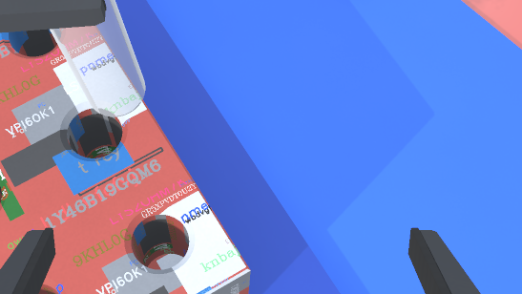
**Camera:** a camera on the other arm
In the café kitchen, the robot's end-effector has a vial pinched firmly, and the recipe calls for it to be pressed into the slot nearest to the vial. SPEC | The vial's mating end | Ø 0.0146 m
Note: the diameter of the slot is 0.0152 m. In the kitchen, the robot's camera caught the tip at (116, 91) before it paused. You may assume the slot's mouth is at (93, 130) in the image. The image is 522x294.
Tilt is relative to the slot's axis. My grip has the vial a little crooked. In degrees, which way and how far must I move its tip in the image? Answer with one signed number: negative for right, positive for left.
4°
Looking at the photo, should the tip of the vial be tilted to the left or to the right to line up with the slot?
To the left.
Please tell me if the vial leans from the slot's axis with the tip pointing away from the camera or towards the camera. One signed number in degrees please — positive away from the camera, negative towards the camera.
2
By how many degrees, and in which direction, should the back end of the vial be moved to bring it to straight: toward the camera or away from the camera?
2°, away from the camera
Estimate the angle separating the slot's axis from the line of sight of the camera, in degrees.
27
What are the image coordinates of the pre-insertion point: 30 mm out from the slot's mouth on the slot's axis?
(73, 74)
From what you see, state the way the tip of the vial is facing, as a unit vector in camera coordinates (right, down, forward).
[0.06, 0.27, 0.96]
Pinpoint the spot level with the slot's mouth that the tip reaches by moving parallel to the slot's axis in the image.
(127, 129)
